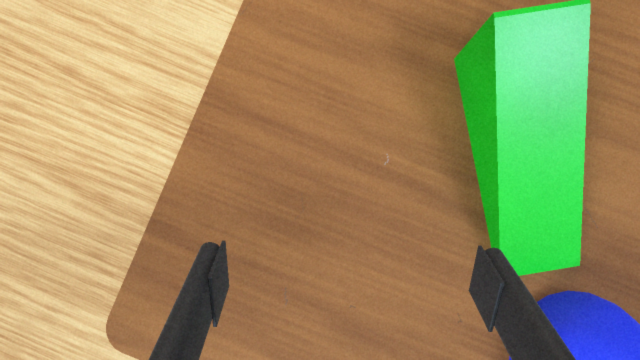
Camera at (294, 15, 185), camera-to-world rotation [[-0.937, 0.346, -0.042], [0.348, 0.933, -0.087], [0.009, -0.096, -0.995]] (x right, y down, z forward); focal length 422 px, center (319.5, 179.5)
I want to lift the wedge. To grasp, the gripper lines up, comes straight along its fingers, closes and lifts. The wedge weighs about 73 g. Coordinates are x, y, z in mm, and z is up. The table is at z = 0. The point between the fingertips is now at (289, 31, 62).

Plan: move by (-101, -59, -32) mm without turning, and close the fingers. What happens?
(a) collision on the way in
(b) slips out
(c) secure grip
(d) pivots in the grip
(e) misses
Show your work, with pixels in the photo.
Open fingertips: (442, 17) and (624, 21)
Their height above the table: 29 mm
Way in: clear.
The fingers overlap it by 16 mm from their tips.
Width at the pads: 35 mm
Once gripped, the pads press on it head-on.
Weight: about 73 g
Center of mass: (522, 120)
The pads can hold that.
Answer: c

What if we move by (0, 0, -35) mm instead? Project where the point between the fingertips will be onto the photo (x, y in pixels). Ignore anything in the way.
(342, 254)

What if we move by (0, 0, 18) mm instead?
(355, 274)
